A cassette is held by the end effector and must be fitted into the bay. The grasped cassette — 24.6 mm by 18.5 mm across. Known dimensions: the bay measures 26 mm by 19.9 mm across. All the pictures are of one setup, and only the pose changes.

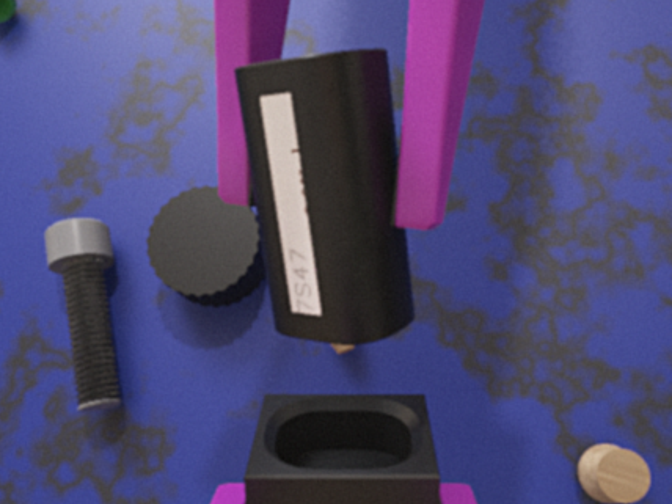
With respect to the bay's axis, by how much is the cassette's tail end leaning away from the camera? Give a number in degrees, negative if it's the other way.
5

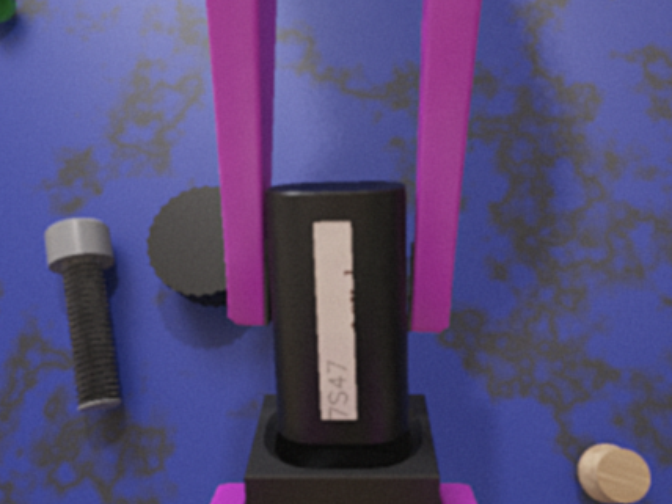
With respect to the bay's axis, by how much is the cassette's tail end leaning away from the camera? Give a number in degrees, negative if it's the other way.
7

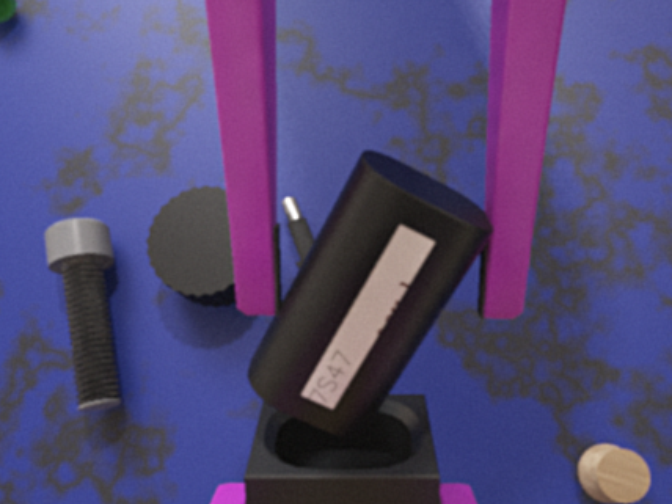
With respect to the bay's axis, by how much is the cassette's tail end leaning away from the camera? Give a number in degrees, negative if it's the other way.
-6

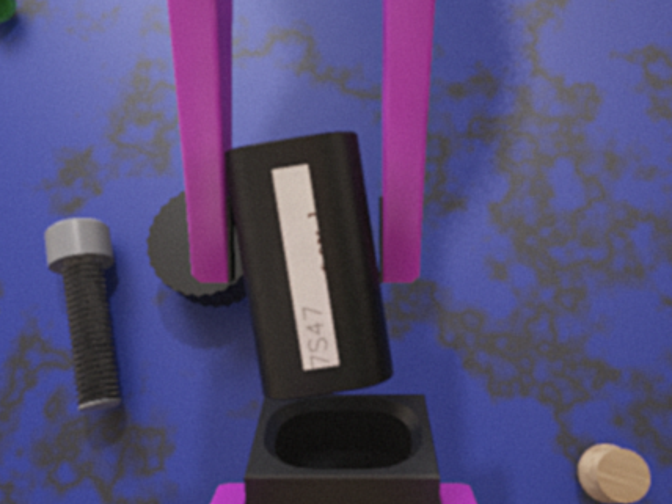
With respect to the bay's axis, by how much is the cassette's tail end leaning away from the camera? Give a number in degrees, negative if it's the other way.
16

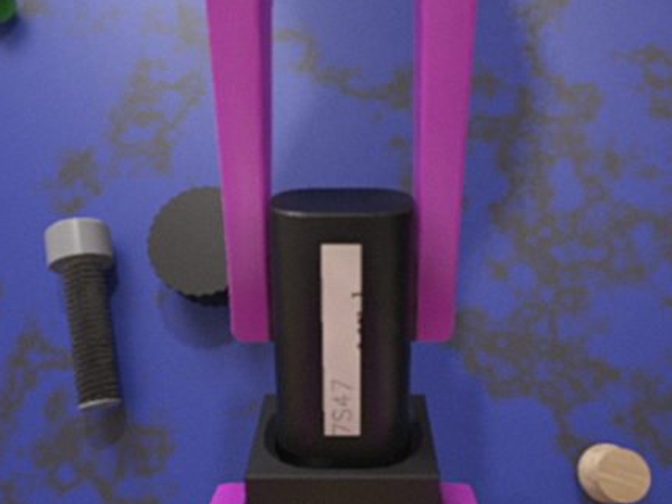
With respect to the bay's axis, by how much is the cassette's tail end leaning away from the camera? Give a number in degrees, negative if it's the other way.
0

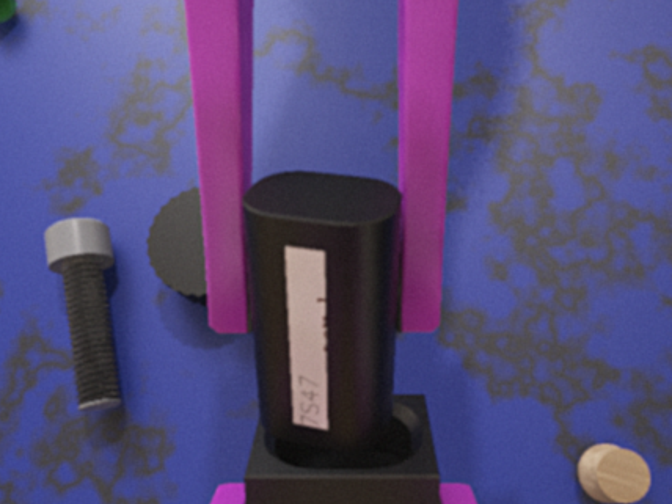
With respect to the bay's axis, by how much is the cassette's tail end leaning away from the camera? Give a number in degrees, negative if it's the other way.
-10
